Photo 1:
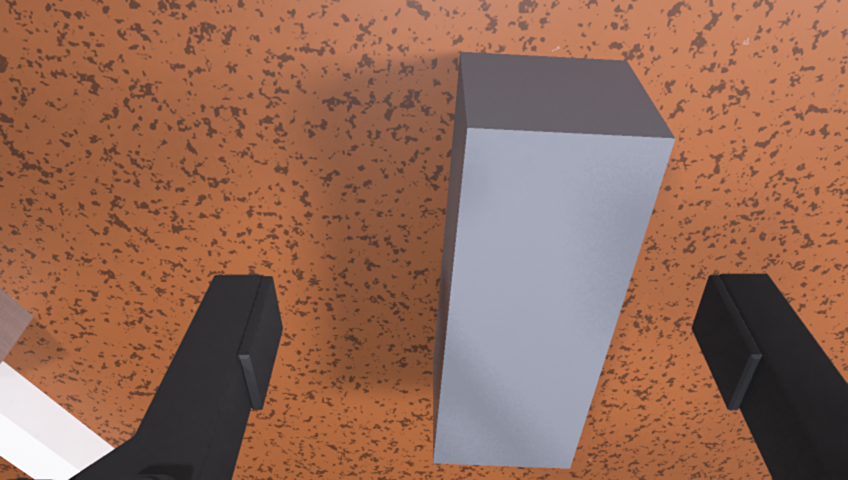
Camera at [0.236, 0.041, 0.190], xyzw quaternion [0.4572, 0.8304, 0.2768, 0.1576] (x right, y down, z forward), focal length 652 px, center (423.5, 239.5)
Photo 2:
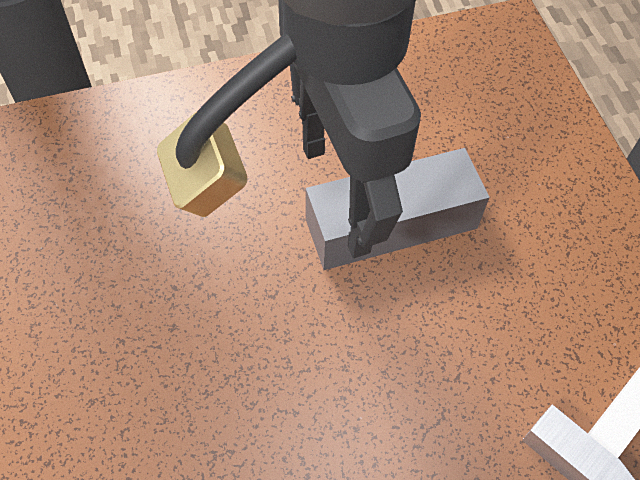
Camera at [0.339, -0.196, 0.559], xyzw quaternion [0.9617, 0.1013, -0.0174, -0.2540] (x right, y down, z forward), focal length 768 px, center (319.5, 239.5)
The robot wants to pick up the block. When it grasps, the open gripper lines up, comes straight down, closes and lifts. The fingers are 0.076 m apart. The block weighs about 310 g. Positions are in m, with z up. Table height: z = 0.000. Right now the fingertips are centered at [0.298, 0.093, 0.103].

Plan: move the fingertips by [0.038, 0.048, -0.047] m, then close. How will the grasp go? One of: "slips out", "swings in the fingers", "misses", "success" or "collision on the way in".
misses

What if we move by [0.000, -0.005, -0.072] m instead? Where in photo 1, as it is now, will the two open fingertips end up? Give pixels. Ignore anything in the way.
[311, 112] and [596, 110]

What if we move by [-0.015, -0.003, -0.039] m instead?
[329, 128] and [683, 127]
